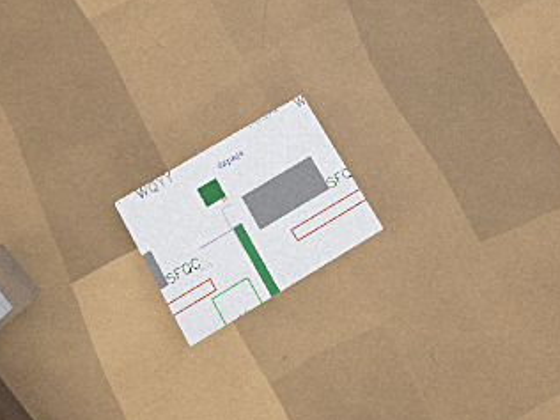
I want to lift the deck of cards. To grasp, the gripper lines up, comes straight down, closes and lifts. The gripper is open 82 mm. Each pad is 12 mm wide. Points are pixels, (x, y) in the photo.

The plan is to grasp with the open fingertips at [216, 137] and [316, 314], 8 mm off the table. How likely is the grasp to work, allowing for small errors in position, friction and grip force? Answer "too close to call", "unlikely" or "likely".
likely
